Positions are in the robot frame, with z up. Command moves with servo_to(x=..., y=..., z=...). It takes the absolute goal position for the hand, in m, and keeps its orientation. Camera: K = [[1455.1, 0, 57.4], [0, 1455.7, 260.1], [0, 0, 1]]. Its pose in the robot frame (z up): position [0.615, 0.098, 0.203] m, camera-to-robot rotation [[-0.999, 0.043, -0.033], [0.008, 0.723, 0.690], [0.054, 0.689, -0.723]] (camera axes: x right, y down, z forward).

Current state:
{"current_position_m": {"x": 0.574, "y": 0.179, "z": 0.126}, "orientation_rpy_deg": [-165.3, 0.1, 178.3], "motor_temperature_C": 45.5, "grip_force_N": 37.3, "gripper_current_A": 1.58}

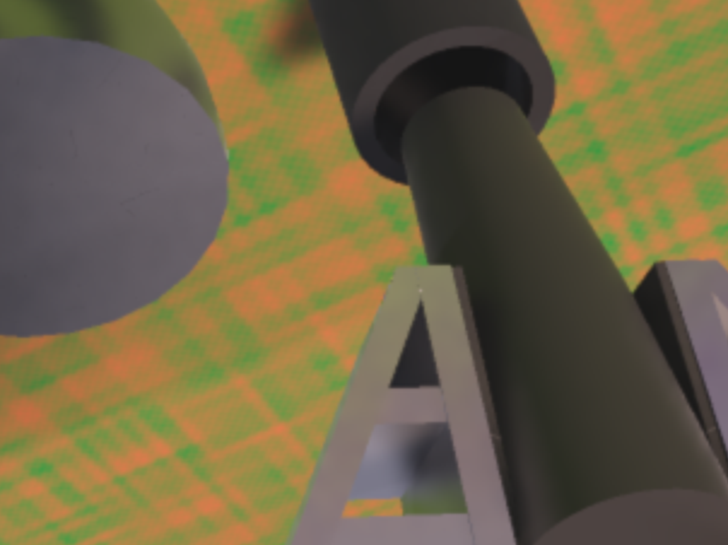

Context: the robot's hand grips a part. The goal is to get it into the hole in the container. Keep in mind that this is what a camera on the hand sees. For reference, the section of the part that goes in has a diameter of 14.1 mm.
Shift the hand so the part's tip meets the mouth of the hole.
servo_to(x=0.574, y=0.179, z=0.122)

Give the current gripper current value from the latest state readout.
1.58 A

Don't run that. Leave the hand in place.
servo_to(x=0.574, y=0.179, z=0.126)
